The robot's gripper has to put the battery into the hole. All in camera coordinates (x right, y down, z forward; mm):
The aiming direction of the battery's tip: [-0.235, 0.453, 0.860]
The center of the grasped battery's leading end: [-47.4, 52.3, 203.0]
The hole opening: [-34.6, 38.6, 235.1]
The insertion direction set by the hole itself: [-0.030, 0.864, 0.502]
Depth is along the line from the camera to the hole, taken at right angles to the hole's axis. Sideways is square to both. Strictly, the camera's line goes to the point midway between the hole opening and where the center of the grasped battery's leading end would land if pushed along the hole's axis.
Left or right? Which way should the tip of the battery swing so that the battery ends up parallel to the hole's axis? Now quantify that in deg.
Right, 5°
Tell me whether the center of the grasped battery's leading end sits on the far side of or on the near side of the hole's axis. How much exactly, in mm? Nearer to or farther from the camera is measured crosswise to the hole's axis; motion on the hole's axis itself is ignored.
Near side, 31.1 mm
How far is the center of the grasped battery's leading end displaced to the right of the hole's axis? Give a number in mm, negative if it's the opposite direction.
-20.0
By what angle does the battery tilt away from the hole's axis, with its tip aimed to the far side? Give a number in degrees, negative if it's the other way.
+33
